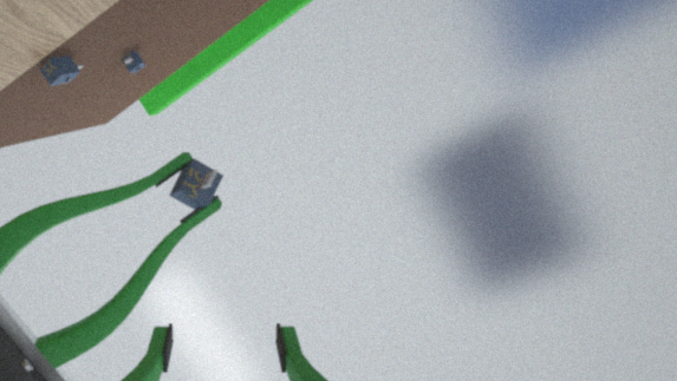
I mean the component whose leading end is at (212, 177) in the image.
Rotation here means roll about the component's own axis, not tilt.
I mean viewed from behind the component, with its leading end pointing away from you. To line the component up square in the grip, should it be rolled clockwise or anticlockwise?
Anticlockwise
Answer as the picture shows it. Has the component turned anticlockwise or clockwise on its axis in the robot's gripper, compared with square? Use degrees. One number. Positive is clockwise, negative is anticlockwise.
-28
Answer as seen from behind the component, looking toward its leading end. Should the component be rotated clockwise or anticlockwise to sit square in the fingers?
Anticlockwise
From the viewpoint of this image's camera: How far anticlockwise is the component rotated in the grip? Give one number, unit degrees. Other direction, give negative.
28
